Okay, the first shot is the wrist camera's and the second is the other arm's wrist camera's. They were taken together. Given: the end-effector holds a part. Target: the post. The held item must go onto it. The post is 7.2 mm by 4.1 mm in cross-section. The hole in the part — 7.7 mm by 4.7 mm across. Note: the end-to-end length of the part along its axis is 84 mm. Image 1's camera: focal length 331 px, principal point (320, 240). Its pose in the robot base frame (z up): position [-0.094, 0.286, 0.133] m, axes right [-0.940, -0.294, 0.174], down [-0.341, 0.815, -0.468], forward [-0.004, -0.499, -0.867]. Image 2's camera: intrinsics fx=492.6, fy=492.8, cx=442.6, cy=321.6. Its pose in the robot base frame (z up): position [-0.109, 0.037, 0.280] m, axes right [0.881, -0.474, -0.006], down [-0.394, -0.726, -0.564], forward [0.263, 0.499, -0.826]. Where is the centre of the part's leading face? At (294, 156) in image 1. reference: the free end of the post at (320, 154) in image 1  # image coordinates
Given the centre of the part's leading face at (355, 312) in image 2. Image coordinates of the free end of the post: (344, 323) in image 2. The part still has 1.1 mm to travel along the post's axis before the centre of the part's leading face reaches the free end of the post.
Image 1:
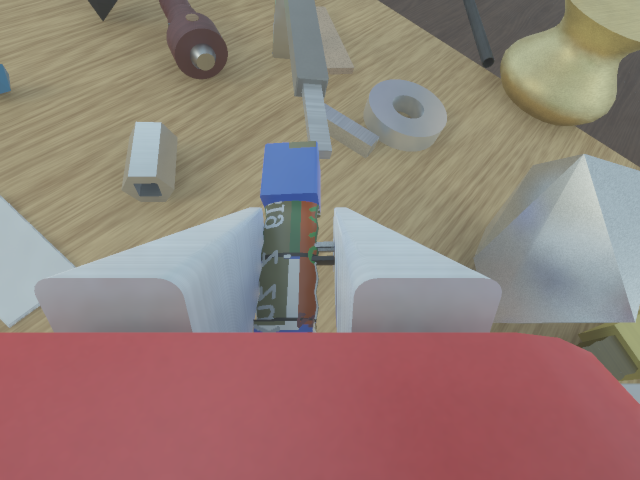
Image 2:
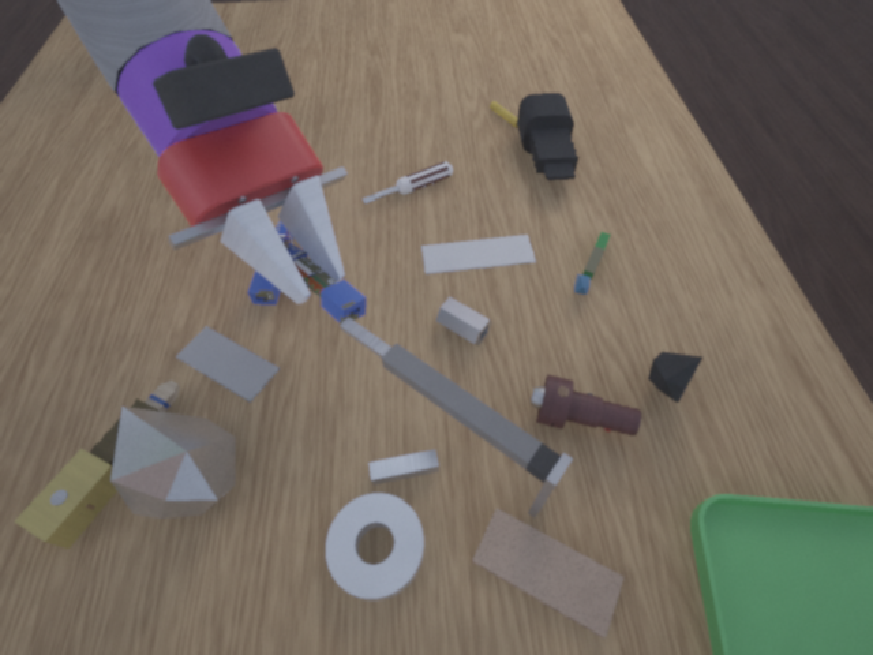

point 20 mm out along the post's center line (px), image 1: (327, 202)
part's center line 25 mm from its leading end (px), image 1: (291, 220)
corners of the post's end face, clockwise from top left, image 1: (311, 150), (332, 150), (329, 159), (309, 158)
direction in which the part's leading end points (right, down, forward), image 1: [0.00, -0.89, 0.46]
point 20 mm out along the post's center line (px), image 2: (320, 306)
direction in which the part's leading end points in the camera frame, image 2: [0.72, 0.56, -0.41]
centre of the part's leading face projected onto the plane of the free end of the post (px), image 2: (356, 313)
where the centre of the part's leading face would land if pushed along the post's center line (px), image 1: (293, 154)
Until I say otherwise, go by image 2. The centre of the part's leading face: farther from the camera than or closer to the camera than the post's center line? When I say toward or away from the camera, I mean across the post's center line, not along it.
farther
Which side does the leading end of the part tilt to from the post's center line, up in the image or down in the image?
down
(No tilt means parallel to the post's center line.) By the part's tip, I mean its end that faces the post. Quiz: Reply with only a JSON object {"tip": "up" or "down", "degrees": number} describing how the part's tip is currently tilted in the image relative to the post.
{"tip": "down", "degrees": 5}
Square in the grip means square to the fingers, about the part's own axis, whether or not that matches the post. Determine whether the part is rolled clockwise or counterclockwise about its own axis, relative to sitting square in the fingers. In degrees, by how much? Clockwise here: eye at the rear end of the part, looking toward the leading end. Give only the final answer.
5° counterclockwise
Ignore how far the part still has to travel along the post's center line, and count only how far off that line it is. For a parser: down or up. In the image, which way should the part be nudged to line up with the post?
down
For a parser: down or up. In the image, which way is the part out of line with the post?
up
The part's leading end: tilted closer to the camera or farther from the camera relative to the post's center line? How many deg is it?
3° closer
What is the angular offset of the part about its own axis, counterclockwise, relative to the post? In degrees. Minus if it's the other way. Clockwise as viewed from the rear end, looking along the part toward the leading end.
15
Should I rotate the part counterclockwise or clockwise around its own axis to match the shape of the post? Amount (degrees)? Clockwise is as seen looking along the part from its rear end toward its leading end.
15° clockwise
